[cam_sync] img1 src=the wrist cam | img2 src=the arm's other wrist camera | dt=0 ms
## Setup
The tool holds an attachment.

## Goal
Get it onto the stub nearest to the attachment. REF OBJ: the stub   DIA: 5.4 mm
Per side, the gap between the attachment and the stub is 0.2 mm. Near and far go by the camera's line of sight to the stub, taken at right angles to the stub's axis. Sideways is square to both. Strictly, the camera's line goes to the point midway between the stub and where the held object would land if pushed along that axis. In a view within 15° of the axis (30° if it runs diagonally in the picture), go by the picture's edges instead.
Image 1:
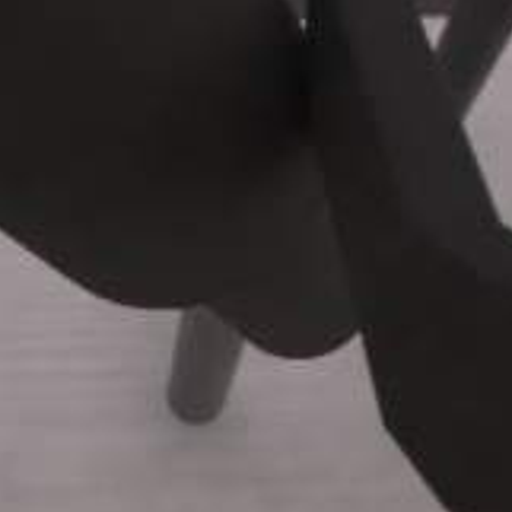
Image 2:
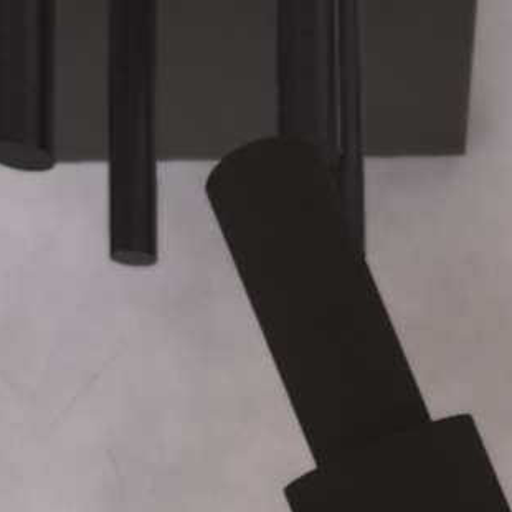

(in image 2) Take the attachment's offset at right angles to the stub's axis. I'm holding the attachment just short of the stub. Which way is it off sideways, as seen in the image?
Left.
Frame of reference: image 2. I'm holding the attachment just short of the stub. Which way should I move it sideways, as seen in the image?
Right.
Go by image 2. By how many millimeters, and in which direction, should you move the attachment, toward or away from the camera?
3.6 mm away from the camera
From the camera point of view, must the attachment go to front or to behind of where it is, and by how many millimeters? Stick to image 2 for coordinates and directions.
To behind, 3.6 mm
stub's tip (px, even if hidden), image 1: (239, 229)
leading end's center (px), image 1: (300, 277)
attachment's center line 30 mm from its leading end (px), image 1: (134, 98)
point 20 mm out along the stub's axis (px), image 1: (270, 108)
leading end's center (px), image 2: (263, 171)
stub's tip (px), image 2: (309, 152)
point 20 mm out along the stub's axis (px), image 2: (313, 381)
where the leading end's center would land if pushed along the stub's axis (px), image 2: (262, 126)
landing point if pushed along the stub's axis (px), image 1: (293, 294)
